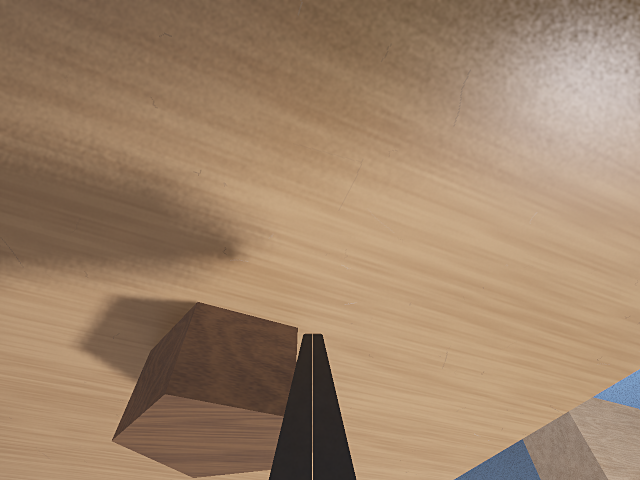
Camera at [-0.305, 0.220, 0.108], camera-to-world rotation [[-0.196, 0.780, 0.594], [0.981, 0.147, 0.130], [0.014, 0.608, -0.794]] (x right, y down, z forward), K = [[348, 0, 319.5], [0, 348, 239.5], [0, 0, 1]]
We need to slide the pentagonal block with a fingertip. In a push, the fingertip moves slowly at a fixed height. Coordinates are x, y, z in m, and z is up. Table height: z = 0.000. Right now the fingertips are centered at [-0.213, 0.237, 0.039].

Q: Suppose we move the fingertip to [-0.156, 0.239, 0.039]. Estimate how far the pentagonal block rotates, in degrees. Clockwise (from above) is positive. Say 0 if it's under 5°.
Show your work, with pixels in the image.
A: The push goes from [312, 340] to [291, 423].
In the image, it goes mostly down.
The center of mass is at [223, 394]. Projected to the push's height, it's at [214, 432].
The push's line passes right of the center of mass.
Pushing down, right of the center of mass, turns it clockwise.
Answer: 18
